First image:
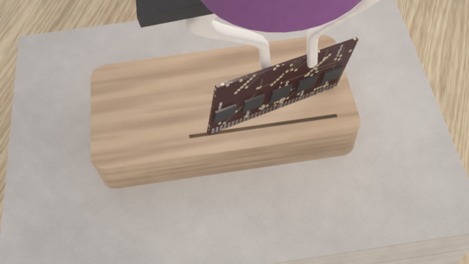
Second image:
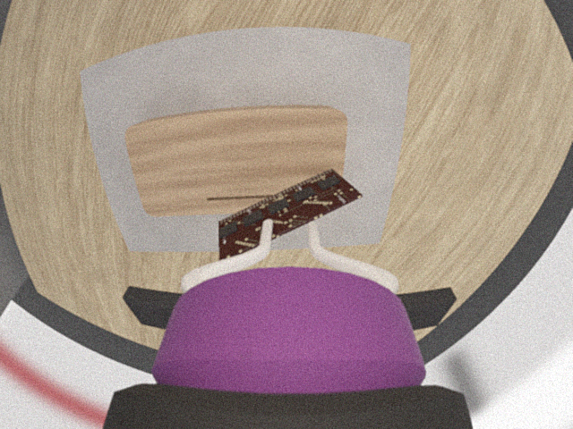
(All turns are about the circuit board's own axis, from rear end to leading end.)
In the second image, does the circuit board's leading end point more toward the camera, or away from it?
Away
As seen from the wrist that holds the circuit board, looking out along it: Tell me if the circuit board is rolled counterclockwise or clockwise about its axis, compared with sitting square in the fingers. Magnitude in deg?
Counterclockwise, 21 deg
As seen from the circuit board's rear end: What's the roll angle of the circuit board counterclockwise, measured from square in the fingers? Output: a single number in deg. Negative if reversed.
21
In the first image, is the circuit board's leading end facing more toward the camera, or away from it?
Away
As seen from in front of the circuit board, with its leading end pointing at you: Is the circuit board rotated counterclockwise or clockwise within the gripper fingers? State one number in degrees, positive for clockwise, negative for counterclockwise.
21
